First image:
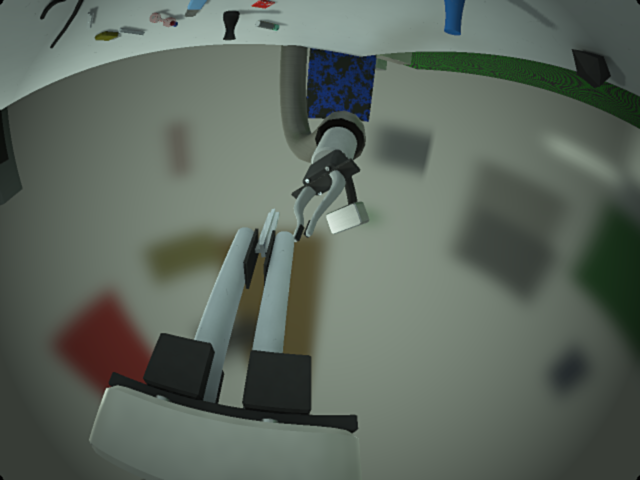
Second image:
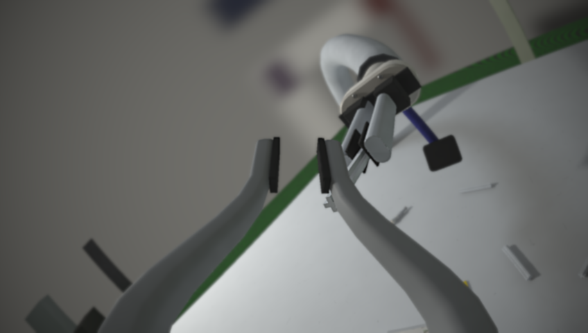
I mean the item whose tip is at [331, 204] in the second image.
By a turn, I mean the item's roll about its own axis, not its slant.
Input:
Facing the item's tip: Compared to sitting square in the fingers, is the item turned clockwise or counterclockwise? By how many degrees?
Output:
10° clockwise
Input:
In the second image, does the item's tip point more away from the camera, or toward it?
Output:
toward
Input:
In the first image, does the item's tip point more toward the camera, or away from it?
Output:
away
